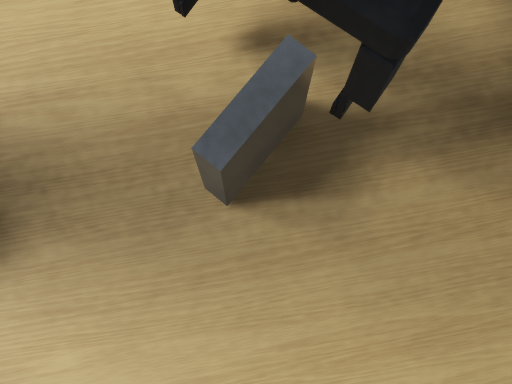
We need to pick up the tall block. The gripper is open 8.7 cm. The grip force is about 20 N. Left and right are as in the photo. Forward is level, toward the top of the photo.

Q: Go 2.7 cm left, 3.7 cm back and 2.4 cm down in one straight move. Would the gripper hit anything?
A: No.
